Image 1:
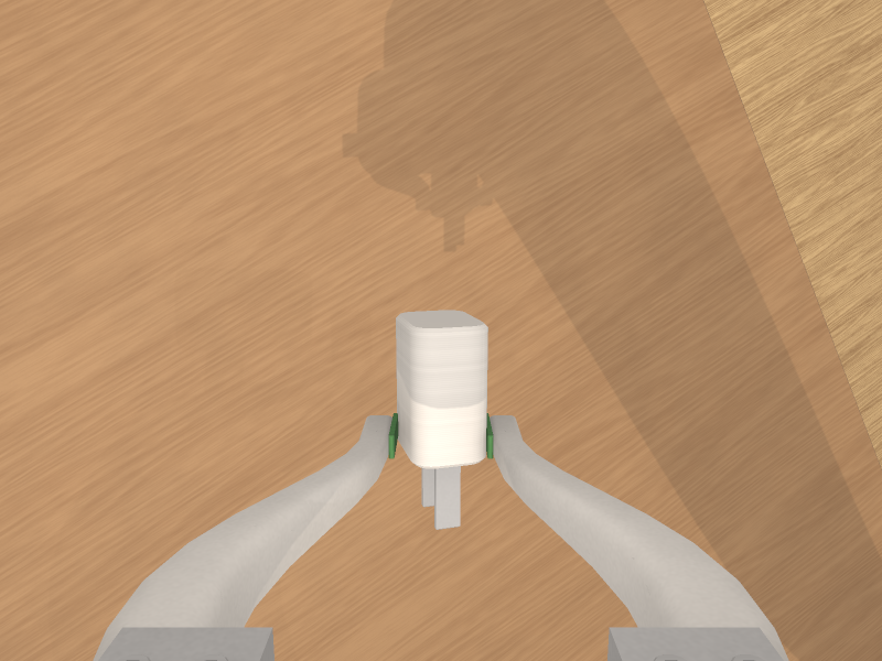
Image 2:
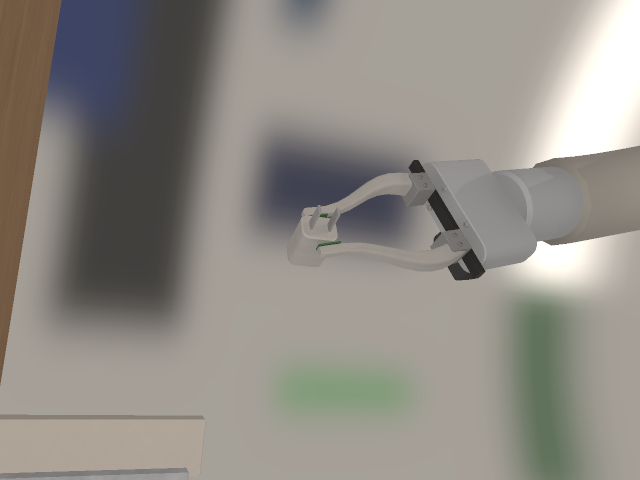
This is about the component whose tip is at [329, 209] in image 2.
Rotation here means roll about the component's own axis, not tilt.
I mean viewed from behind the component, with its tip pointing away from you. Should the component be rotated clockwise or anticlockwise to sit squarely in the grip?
Clockwise

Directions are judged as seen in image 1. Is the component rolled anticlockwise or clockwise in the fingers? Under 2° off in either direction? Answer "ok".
Anticlockwise

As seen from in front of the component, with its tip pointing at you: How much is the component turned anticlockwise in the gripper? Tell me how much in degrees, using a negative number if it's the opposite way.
-16

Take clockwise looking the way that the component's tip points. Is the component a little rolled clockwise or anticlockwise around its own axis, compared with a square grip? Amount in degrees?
16° anticlockwise
